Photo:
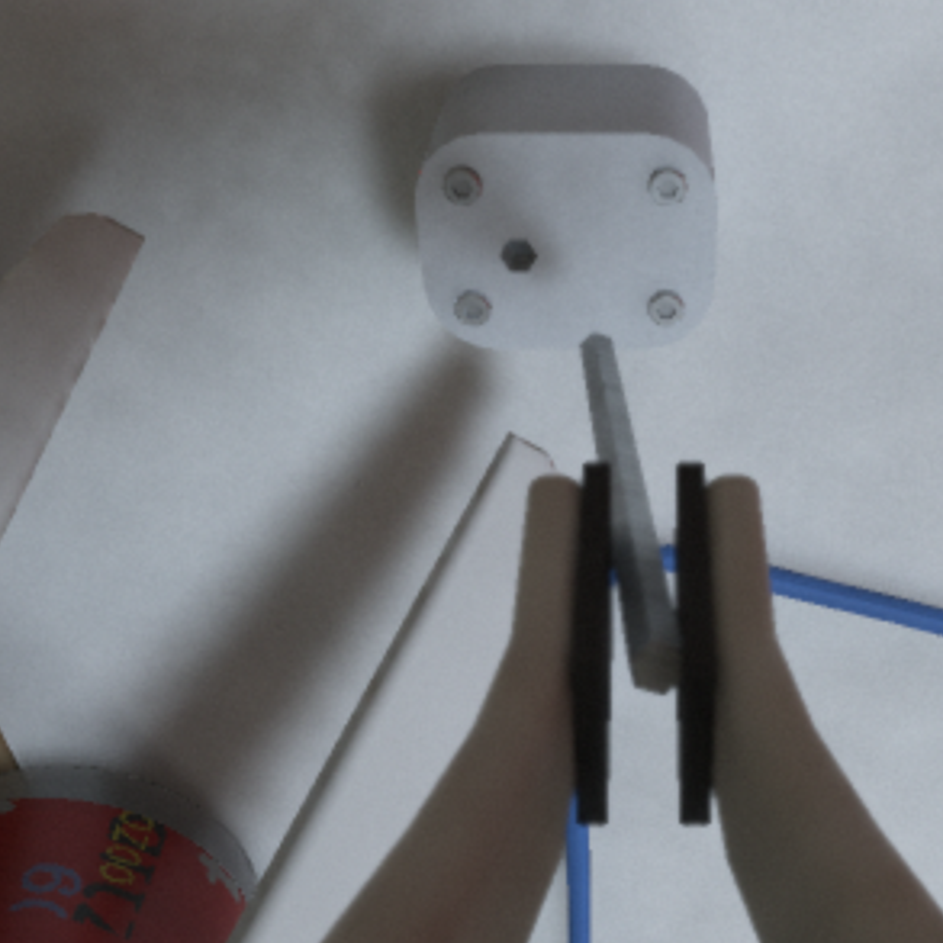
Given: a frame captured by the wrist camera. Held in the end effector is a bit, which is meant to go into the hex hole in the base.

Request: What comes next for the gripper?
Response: Tilt the bit's back end 3° left and 13° away from the camera, pivoting on its tip. Roll it 19° counterclockwise, as seen from its back end. Shift the bit 9.5 mm left and 0.8 mm toward the camera. Then push it straight in.
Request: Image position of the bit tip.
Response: (597, 349)
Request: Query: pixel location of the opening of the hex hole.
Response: (518, 256)
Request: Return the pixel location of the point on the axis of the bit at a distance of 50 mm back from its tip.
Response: (635, 548)
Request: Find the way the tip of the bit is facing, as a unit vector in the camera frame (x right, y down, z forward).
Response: [-0.08, -0.46, 0.88]
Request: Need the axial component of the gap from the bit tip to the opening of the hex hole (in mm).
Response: 17.8 mm
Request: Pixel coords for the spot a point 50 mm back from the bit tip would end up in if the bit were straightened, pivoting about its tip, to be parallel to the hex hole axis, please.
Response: (579, 670)
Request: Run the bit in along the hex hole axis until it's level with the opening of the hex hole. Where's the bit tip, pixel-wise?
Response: (601, 273)
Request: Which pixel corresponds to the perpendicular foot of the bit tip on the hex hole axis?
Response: (506, 330)
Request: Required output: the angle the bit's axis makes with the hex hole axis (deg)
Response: 13°
